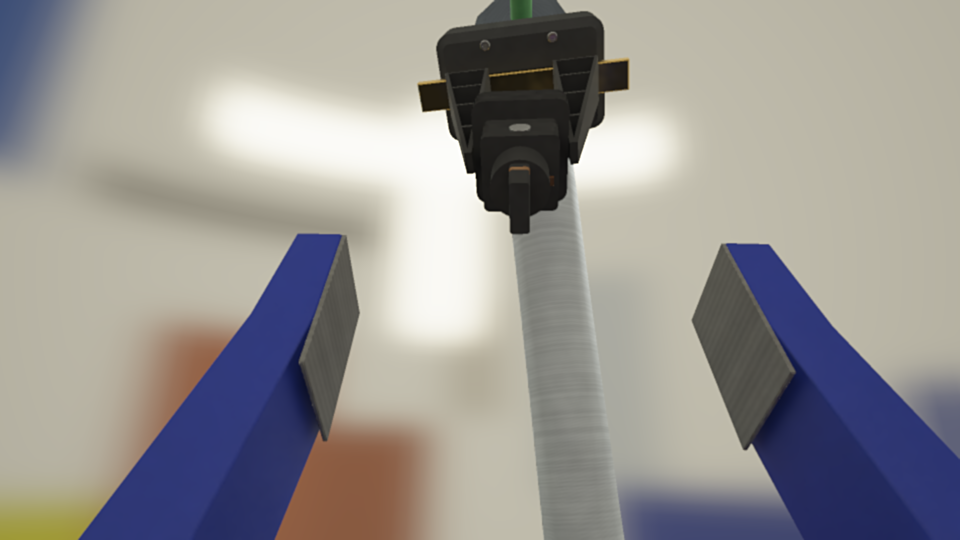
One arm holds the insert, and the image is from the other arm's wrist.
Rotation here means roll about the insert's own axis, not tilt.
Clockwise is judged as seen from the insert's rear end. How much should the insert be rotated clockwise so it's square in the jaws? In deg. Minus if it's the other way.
+4
